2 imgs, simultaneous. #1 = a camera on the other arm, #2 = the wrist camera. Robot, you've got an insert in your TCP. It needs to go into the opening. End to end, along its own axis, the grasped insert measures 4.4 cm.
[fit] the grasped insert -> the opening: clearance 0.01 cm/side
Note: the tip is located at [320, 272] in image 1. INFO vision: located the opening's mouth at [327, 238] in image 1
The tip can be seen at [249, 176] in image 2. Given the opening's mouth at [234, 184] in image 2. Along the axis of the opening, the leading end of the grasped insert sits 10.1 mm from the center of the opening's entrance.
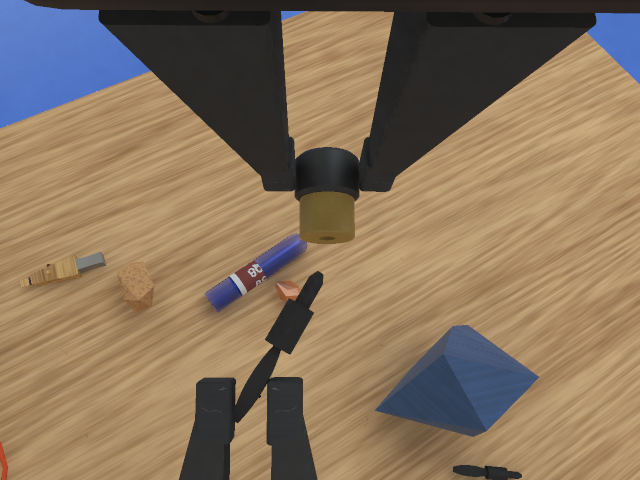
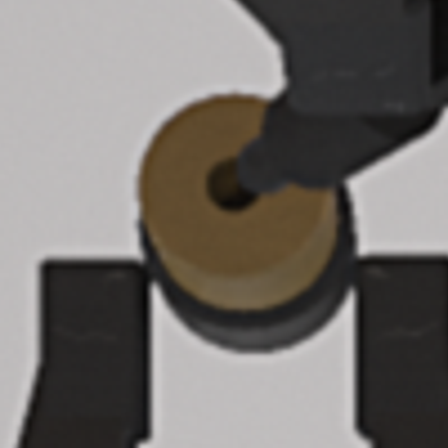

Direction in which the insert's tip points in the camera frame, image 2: [-0.53, 0.18, 0.83]
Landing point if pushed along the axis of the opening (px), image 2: [259, 211]
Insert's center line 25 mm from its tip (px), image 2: [412, 74]
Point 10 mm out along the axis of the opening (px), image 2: [222, 148]
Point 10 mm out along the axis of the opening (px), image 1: [327, 273]
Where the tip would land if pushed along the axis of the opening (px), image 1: [320, 236]

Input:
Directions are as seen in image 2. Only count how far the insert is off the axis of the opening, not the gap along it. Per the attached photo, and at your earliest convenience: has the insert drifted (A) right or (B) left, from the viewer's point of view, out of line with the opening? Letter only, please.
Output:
A

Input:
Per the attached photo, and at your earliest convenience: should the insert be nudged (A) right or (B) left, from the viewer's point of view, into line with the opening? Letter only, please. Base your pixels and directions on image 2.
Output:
B
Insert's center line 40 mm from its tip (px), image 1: [243, 405]
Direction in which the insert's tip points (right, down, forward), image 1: [0.50, -0.85, 0.17]
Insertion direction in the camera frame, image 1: [0.00, -0.98, 0.22]

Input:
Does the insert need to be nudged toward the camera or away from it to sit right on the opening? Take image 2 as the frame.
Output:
Away from it

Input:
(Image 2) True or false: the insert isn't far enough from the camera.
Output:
True
